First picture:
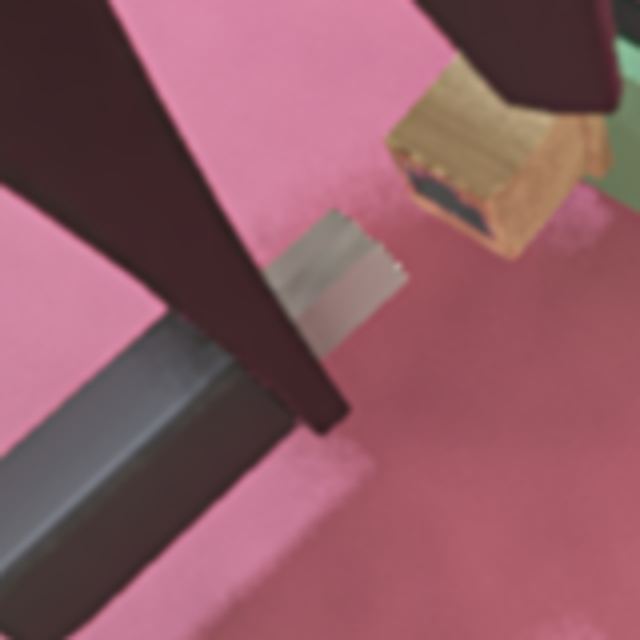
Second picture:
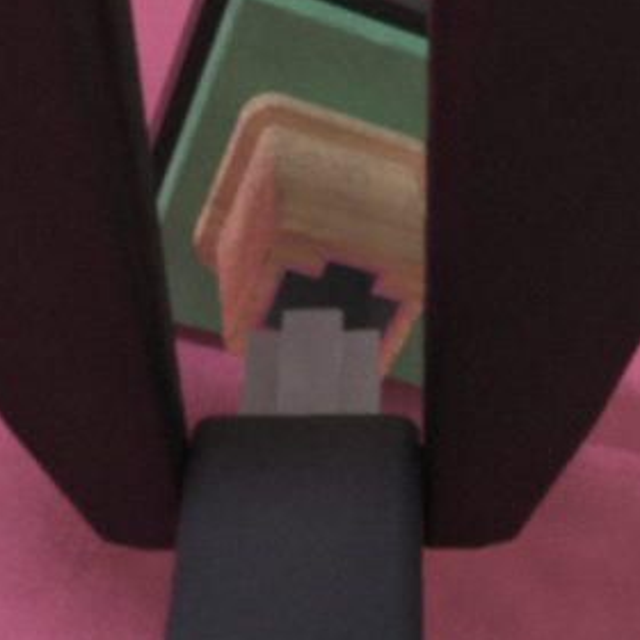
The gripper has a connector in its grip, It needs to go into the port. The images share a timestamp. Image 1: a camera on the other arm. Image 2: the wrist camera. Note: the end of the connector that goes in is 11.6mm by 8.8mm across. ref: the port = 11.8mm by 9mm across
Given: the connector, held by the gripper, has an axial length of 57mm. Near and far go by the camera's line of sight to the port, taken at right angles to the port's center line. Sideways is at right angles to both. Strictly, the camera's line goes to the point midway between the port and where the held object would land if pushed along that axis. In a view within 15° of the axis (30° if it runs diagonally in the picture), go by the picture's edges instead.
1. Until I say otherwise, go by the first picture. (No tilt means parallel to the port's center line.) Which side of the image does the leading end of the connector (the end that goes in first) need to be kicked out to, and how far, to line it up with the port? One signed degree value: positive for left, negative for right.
7°

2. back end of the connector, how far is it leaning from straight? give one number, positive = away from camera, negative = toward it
+4°

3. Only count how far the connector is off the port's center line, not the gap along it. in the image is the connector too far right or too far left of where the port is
too far left

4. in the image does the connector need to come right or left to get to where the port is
right

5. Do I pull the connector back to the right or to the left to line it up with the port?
right
